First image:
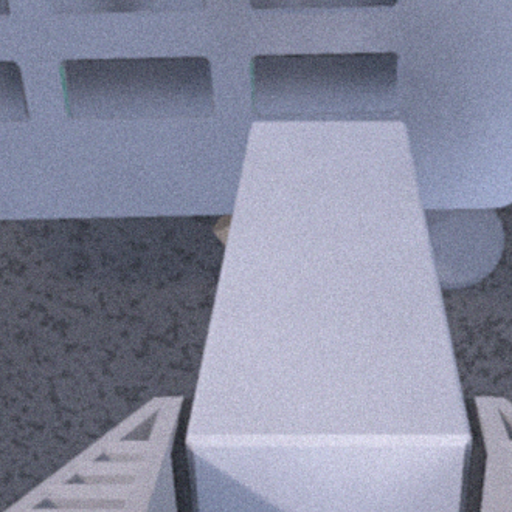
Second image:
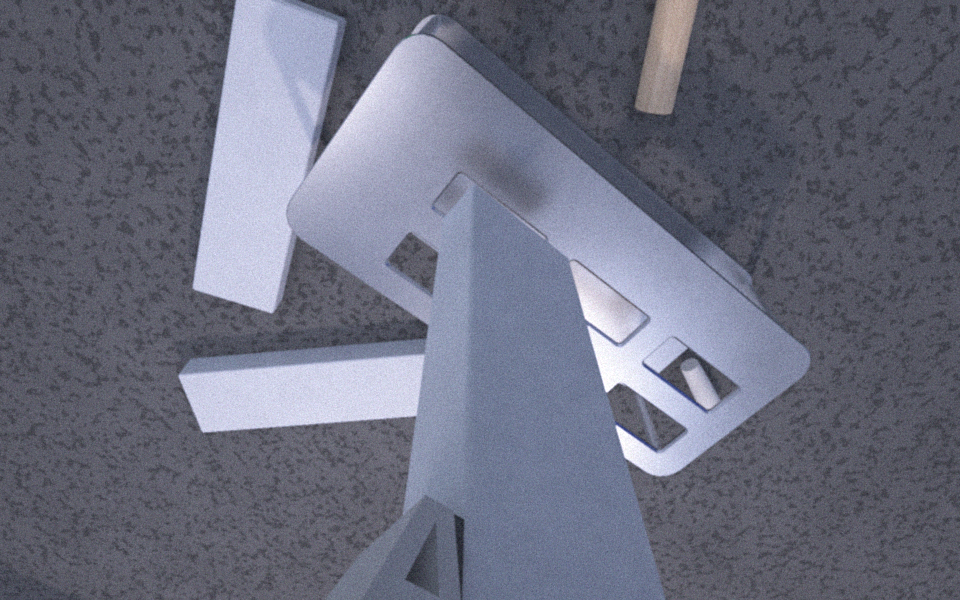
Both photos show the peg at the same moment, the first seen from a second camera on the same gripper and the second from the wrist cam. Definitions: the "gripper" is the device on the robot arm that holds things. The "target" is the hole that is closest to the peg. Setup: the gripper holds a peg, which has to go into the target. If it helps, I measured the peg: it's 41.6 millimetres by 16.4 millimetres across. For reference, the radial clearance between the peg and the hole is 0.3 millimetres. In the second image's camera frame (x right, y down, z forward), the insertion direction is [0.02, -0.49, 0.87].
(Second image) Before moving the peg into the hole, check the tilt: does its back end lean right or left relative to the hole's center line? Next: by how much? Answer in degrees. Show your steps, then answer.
Tip at (506,239)
50 mm back along its center line: (513,316)
If it were straight, that would be at (509,316)
The difference has a component of 4.3 px right
At about 3.86 px/mm, that's 4.3 / 3.86 = 1.1 mm
Its back end leans asin(1.1 / 50) = 1° that way, so its tip points left
Final answer: Right, 1°
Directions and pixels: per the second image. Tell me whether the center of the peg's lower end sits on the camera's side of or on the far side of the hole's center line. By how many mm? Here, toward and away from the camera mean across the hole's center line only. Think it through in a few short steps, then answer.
The second image: tip at (506,239), hole at (490,223)
The first image: tip at (328,149), hole at (325,86)
Let g be the gap along the axis, d the offset away from the second image's camera, and s the offset to the right in the second image
s ≈ 5.6 mm
In the second image it looks 4.9 mm out along the axis: 0.38 g + 0.93 d - 0.03 s = 4.9
In the first image it looks 16.6 mm out along the axis: 0.26 g - 0.76 d + 0.59 s = 16.6
Solving: g = 30.6 mm, d = -7.0 mm
Final answer: Camera's side, 7.0 mm
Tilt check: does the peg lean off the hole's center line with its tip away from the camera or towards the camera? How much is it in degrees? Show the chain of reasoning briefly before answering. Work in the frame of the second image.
If it were straight, the peg would be seen about 24° from end-on
It's seen about 24° from end-on
Its back end leans 24 - 24 = 0°
Final answer: 0°
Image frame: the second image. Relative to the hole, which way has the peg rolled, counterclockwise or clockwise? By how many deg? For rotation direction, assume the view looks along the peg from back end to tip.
Clockwise, 1°
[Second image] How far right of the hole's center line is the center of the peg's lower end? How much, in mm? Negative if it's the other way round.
+5.6
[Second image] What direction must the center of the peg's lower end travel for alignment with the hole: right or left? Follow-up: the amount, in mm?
Left, 5.6 mm
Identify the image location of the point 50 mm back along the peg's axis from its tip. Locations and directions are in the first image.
(328,222)
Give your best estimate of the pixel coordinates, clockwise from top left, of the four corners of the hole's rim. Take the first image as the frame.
(252,58), (397,55), (396,113), (255,116)
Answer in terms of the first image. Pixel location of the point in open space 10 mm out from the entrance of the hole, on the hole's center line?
(326,96)
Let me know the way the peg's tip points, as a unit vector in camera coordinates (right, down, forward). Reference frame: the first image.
[0.00, -0.55, 0.84]
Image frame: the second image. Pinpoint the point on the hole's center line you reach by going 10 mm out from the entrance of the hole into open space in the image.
(490,234)
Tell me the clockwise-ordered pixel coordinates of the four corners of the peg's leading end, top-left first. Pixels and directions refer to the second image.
(474,186), (564,258), (536,287), (446,218)
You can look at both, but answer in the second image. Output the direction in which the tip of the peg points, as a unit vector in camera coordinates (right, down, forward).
[0.00, -0.49, 0.87]
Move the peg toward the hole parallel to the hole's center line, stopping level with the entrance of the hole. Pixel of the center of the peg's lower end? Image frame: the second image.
(505,206)
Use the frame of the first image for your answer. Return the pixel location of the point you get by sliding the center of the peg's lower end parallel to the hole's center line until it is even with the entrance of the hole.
(327,116)
